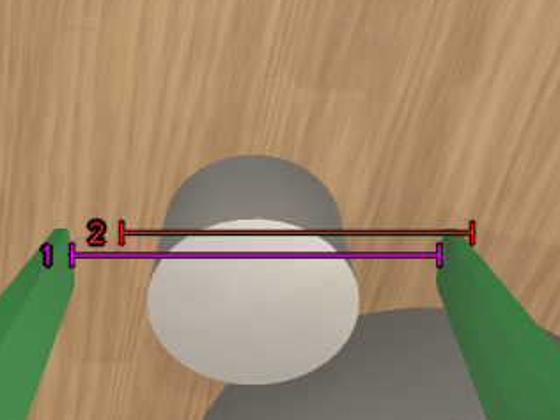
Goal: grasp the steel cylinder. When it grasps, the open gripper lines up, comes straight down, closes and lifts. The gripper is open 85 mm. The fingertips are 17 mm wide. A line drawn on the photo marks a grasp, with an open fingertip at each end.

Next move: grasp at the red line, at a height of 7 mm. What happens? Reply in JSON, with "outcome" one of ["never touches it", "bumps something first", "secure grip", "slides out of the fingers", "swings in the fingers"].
{"outcome": "secure grip"}
